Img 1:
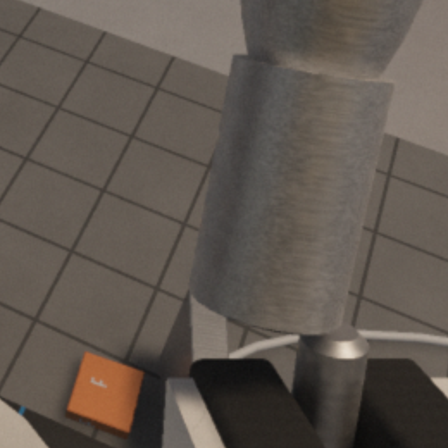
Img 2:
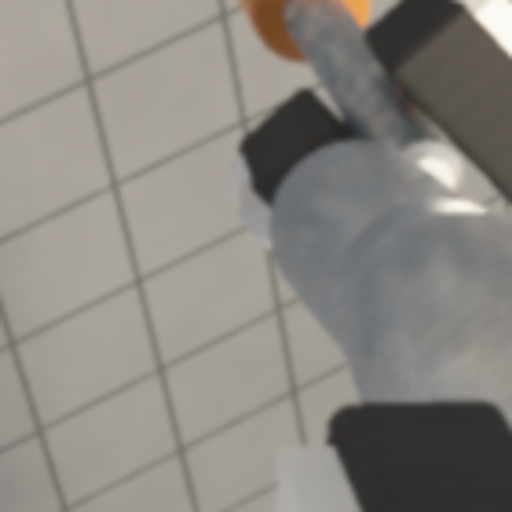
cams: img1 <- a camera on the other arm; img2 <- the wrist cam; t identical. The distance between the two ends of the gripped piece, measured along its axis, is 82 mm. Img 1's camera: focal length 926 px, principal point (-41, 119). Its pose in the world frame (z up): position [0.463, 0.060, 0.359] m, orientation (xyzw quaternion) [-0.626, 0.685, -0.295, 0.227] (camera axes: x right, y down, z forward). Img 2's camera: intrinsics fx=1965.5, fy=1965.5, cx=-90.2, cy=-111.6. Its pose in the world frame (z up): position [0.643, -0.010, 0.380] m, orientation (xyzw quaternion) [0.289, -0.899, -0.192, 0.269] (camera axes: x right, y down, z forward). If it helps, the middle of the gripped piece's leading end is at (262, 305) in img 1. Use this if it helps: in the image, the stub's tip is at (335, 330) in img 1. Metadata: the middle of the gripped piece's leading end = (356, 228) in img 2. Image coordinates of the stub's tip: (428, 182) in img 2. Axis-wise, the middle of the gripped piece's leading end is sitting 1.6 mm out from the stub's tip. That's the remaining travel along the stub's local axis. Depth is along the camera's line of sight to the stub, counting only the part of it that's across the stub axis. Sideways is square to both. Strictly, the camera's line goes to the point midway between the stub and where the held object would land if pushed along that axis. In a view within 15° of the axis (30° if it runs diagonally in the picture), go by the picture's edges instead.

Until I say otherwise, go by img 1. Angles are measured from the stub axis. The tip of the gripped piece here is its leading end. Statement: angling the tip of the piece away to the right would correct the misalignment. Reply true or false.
true
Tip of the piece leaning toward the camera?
Yes
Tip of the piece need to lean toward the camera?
No
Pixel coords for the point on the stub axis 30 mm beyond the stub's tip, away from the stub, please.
(380, 31)
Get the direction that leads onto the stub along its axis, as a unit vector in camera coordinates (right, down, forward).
[0.00, 0.95, 0.32]
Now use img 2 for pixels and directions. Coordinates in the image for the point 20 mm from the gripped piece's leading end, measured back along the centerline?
(420, 287)
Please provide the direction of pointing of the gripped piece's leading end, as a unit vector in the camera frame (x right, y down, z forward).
[0.00, -0.04, 1.00]
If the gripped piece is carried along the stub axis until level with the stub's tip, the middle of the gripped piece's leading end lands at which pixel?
(352, 220)
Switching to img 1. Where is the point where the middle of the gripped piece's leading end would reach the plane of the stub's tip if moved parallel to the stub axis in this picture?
(260, 319)
